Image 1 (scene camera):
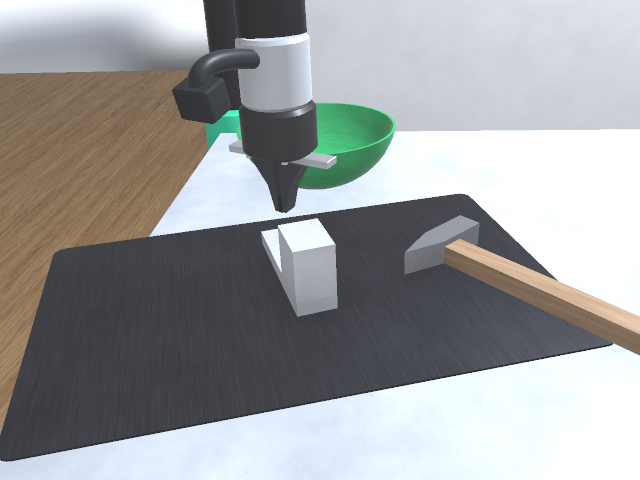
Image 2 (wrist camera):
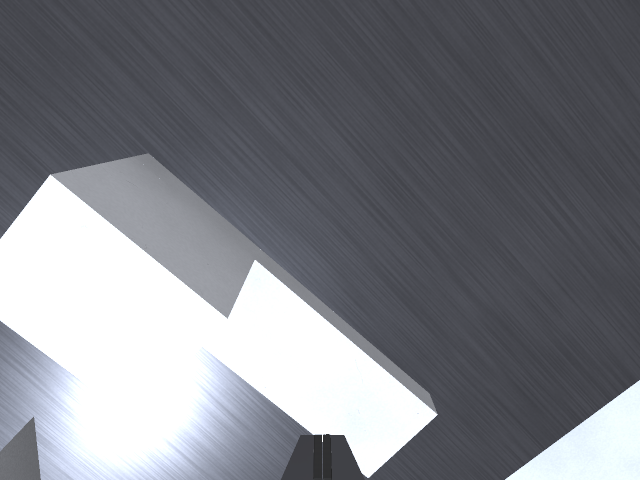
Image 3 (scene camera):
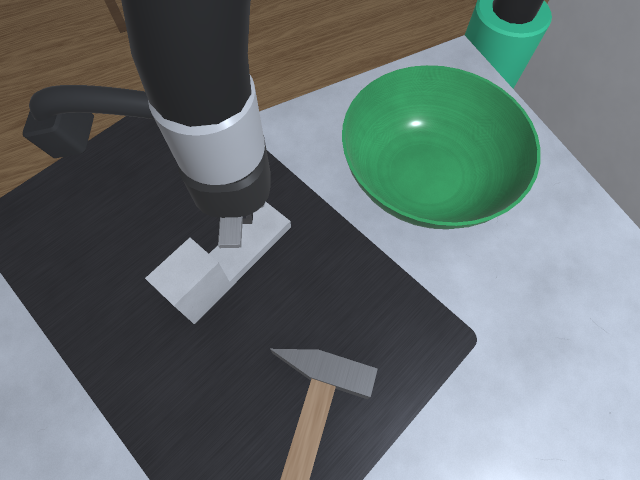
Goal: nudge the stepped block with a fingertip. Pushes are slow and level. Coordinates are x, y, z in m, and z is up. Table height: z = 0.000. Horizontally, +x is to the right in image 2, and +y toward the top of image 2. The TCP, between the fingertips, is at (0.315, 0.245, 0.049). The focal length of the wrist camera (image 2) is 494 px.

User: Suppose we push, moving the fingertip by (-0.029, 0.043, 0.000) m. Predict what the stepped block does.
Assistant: It slides, and turns counterclockwise by about 10° (seen from above).

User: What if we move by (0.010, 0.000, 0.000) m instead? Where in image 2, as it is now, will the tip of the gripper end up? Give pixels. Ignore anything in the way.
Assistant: (360, 458)

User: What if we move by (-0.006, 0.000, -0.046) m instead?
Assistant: (304, 366)
